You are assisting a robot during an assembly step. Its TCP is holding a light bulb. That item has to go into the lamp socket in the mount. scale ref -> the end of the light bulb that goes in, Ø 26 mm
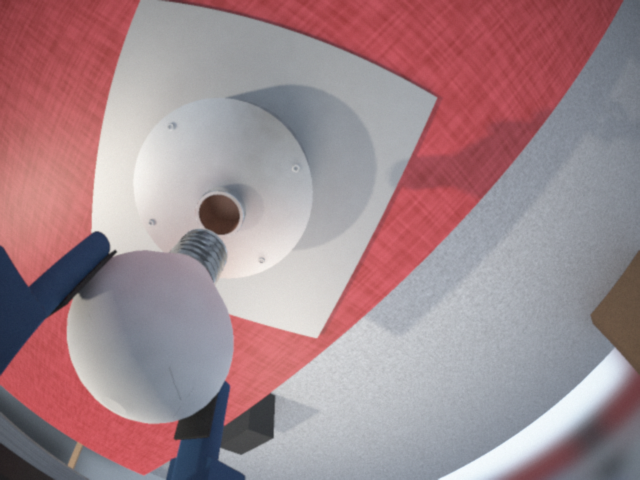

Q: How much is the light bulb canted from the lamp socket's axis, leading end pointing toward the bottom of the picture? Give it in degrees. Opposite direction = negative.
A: -1
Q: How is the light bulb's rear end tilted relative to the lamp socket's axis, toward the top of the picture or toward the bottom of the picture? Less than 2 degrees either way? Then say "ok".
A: ok
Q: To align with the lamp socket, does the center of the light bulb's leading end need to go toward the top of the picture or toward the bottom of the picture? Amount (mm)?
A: 2.5 mm up
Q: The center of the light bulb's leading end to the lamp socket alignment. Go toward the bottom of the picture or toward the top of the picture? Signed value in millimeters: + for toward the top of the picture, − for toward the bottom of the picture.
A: +2.5
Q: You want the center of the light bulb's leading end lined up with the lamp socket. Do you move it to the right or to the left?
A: Left
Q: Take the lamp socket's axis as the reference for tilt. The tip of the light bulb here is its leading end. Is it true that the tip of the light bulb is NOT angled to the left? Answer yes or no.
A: yes
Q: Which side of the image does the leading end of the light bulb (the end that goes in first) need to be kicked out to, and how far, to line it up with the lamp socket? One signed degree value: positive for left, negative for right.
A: 3°
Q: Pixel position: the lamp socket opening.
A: x=218, y=215
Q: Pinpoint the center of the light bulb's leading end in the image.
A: x=204, y=250
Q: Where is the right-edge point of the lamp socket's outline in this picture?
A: x=239, y=214
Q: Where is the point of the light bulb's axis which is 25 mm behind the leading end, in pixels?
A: x=185, y=279
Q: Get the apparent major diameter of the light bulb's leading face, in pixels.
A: 47
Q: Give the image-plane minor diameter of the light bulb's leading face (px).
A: 38
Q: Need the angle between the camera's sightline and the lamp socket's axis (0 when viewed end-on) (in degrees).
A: 26
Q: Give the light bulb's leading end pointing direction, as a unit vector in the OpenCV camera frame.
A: [0.00, -0.45, 0.90]
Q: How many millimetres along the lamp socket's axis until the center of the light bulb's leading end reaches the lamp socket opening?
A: 43.1 mm
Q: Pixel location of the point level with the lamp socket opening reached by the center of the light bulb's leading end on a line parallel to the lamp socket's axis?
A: x=223, y=218
